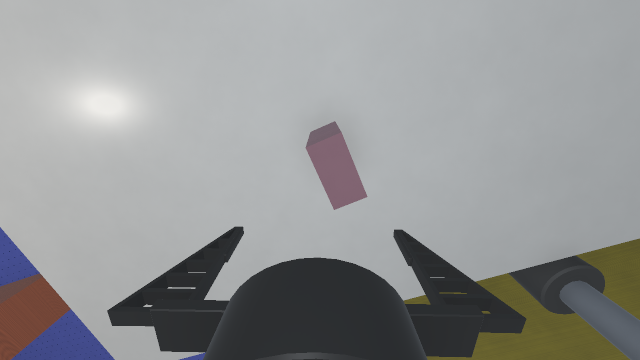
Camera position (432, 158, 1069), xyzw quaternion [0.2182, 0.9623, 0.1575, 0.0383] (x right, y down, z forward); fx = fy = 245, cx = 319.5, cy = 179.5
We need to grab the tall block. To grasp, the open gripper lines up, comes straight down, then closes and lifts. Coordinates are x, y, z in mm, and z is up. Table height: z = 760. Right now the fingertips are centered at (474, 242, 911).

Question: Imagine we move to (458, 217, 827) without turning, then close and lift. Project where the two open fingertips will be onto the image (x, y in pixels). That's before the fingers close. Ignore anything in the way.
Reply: (269, 162) and (377, 164)

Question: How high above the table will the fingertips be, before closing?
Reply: 67 mm

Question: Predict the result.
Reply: It's held firmly, and lifts cleanly.

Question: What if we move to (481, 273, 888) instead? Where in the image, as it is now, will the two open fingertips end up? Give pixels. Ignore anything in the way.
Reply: (263, 247) and (390, 250)

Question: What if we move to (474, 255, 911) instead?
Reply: (253, 243) and (399, 246)
